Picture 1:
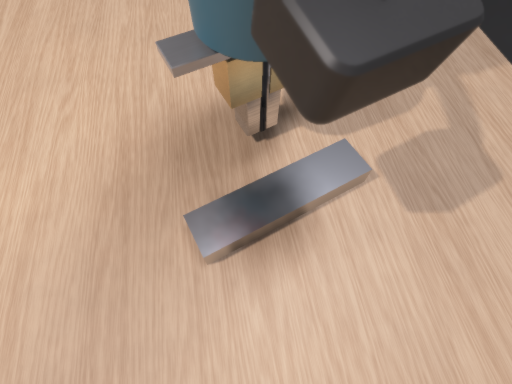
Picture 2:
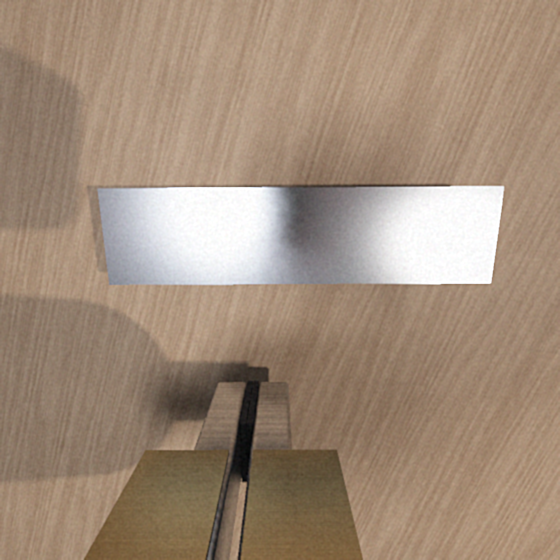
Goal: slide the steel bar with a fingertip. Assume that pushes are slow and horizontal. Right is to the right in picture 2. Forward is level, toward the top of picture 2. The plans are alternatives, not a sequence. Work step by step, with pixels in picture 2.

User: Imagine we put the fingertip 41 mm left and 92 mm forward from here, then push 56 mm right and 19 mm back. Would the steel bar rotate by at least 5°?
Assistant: Center of mass: (298, 235)
Path: (115, 135) to (297, 199)
Looking along the push, its line passes 11 mm left of the center of mass.
The fingertip meets that side 71° from head-on, so it slides along it, and the force ends up near the center of mass.
Answer: No

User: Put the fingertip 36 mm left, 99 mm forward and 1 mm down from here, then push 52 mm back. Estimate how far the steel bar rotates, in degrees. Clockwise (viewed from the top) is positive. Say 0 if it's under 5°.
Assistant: Center of mass: (298, 235)
Path: (129, 111) to (146, 279)
Looking along the push, its line passes 52 mm right of the center of mass.
Pushing on the right turns it counterclockwise.
Answer: -30
